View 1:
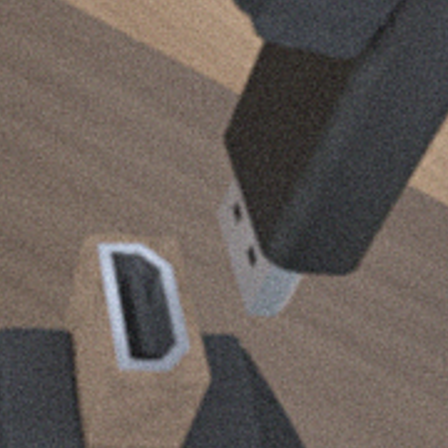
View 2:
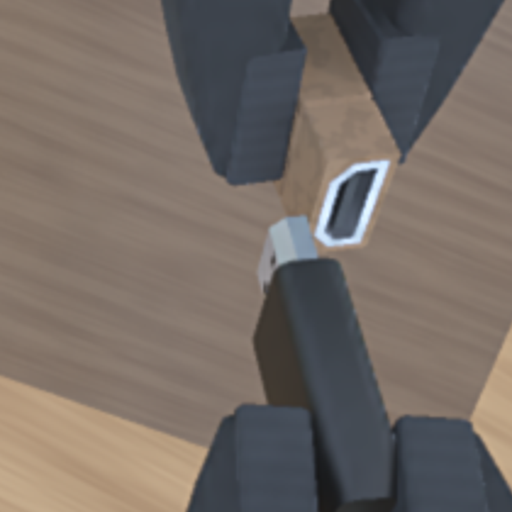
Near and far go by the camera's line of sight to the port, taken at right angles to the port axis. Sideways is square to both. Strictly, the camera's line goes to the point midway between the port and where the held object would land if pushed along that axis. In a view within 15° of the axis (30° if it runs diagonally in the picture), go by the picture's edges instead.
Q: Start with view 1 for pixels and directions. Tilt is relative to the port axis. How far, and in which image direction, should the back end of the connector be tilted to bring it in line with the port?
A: 3° to the left
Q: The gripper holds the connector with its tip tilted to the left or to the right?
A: The tip is tilted to the left.
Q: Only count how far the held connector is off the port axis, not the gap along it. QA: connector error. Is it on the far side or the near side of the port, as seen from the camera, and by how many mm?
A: Far side, 6.6 mm
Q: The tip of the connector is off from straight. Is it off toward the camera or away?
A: toward
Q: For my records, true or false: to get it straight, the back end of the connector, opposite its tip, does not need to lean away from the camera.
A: True
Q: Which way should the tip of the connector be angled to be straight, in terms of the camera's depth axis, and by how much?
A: Away from the camera, 4°
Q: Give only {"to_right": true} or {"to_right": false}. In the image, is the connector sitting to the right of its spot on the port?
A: {"to_right": true}
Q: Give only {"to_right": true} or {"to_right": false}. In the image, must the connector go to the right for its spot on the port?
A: {"to_right": false}
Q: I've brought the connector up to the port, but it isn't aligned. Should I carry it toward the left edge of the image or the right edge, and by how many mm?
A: The left edge, 8.4 mm
